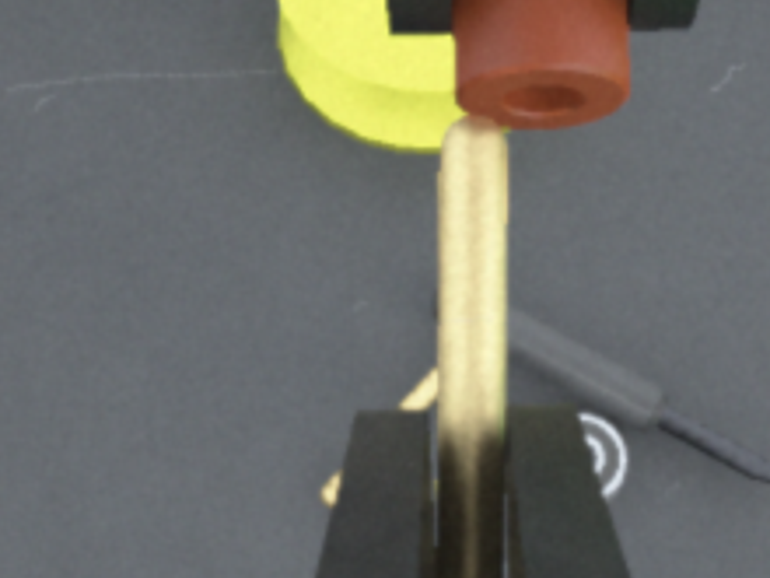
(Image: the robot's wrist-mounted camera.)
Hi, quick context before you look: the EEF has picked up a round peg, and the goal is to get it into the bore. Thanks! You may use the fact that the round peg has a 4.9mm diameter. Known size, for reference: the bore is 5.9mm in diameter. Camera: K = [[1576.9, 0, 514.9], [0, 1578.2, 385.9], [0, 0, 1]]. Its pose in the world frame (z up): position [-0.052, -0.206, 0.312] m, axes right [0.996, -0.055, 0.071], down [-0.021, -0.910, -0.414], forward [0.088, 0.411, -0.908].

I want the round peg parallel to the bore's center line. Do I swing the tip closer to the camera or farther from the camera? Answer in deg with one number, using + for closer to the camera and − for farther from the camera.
-5
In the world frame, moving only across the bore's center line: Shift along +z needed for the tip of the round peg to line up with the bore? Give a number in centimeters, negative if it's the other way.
0.05
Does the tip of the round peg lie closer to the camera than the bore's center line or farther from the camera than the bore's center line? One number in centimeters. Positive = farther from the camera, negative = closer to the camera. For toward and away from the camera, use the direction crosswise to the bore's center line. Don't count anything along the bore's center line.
0.01
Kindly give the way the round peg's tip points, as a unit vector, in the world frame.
[0.04, 0.94, 0.33]
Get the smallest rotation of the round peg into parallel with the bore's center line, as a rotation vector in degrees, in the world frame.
[-5, 0, 2]
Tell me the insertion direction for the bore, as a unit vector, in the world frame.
[0.00, 0.97, 0.24]
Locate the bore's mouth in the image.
x=542, y=101
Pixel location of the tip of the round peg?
x=474, y=116
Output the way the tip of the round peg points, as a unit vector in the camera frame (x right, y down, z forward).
[0.01, -1.00, 0.09]
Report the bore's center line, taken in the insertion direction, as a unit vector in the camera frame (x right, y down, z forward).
[-0.04, -0.98, 0.18]
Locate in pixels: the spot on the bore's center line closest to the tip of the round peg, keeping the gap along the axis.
x=543, y=113
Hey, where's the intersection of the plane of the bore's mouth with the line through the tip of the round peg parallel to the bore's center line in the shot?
x=473, y=104
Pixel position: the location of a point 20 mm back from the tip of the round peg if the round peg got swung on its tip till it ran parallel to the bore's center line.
x=483, y=382
